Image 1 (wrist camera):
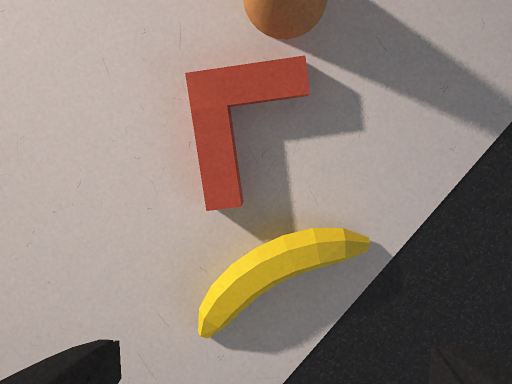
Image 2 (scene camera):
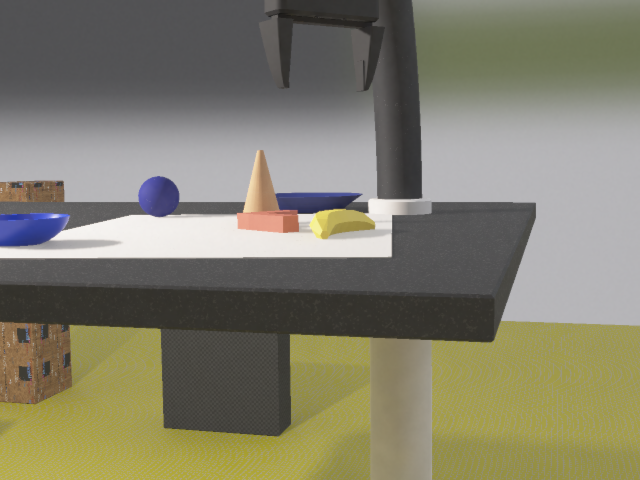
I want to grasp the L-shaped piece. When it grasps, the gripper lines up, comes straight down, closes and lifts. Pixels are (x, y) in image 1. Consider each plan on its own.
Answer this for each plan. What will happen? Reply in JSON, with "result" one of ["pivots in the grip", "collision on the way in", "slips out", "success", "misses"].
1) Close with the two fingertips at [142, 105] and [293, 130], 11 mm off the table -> {"result": "success"}
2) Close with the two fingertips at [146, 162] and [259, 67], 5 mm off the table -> {"result": "collision on the way in"}
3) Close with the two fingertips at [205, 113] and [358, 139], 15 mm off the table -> {"result": "collision on the way in"}
